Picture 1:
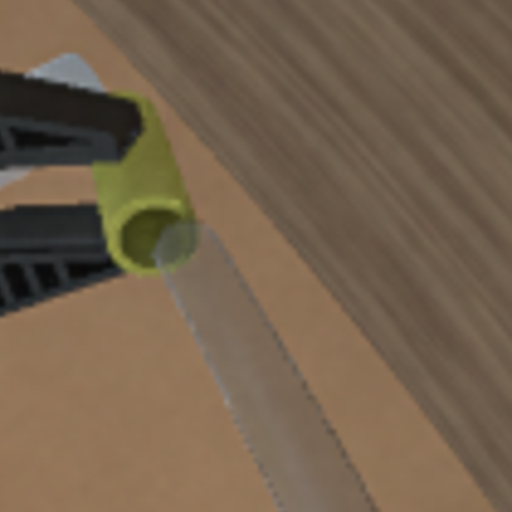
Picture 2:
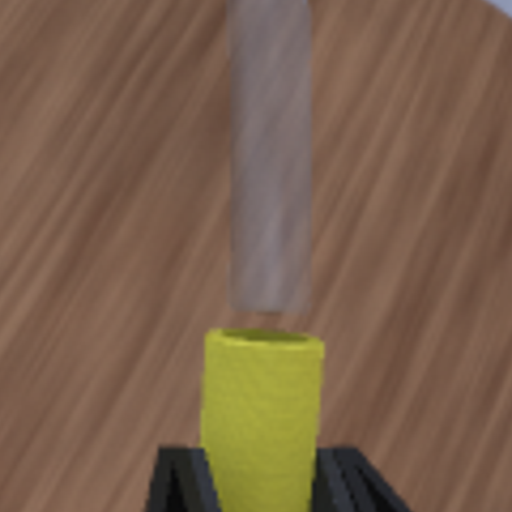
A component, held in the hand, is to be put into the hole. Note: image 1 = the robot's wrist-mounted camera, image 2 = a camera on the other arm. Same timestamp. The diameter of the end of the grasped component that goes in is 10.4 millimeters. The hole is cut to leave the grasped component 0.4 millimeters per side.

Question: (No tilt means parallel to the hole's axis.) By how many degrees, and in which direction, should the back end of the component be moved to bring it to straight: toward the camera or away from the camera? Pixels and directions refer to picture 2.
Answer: 6.6°, toward the camera
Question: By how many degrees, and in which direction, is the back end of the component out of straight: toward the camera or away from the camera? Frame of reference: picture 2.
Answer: 6.6°, away from the camera
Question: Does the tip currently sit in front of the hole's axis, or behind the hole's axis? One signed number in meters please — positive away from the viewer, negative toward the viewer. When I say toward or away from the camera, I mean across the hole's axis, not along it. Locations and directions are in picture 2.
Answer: +0.0046
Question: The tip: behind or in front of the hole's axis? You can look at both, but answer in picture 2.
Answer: Behind
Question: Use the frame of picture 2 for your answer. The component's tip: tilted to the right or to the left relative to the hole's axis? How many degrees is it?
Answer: Right, 1.3°
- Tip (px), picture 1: (185, 247)
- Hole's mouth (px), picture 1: (154, 238)
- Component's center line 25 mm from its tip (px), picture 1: (234, 335)
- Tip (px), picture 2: (268, 312)
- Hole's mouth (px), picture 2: (265, 336)
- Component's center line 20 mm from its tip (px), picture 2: (271, 154)
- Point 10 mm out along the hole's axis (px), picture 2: (269, 254)
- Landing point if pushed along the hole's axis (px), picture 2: (267, 332)
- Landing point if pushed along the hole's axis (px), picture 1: (182, 239)
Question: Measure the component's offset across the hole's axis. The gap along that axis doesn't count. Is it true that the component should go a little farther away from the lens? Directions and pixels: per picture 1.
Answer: No
